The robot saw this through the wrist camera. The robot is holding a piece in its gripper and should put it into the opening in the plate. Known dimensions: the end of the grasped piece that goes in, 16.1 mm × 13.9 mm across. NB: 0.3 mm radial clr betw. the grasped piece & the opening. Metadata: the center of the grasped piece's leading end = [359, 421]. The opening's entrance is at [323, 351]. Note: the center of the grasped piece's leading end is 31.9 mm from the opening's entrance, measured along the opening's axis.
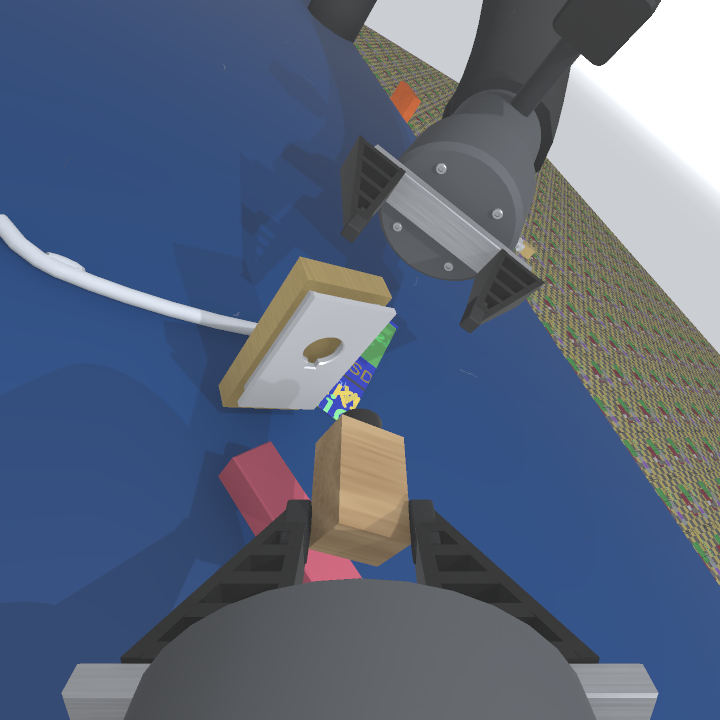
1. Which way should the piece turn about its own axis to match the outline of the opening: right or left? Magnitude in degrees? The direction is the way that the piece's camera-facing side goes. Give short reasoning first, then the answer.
Across its tip, its midline runs from [341, 415] to [377, 428]
Matched to the opening, that would run from [341, 414] to [377, 428]
So it's rolled about 1° left
Final answer: 1° right
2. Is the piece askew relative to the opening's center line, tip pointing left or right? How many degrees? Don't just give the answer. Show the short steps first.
Tip at [359, 421]
30 mm back along its center line: [359, 510]
If it were straight, that would be at [393, 513]
The difference has a component of 30.2 px left
At about 3.65 px/mm, that's 30.2 / 3.65 = 8.3 mm
Its back end leans asin(8.3 / 30) = 16° that way, so its tip points right
Final answer: 16° right
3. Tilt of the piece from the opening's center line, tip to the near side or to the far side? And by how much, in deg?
14° to the far side
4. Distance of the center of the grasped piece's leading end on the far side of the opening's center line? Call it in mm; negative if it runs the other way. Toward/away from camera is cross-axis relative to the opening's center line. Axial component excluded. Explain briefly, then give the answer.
Tip at [359, 421], opening at [323, 351]
Gap along the axis ≈ 31.9 mm
Pushed straight in, it lands at [330, 342]
Its miss has a component of 6.1 px to the near side
Scale that way ≈ 1.63 px/mm
Offset = 6.1 / 1.63 = 3.7 mm
Final answer: -3.7
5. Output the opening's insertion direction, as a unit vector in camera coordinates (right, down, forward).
[-0.31, -0.79, 0.53]
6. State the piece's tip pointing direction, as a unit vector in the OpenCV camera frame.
[0.00, -0.71, 0.71]
